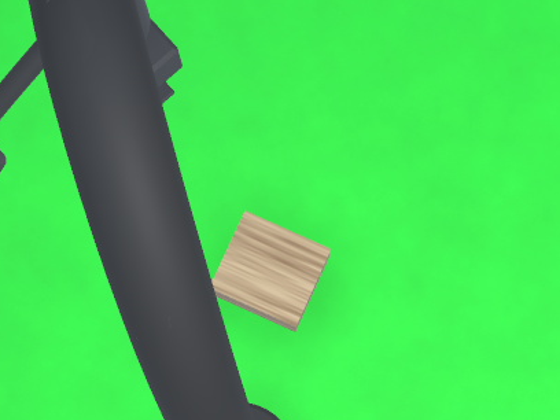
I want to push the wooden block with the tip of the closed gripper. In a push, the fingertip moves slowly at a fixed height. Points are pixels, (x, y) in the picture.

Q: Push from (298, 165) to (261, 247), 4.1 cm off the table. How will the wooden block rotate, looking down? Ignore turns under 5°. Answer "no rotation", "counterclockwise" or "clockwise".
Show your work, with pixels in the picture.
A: In the picture, it goes mostly down.
The center of mass is at (270, 272).
The push's line passes left of the center of mass.
Pushing down, left of the center of mass, turns it counterclockwise.
Answer: counterclockwise
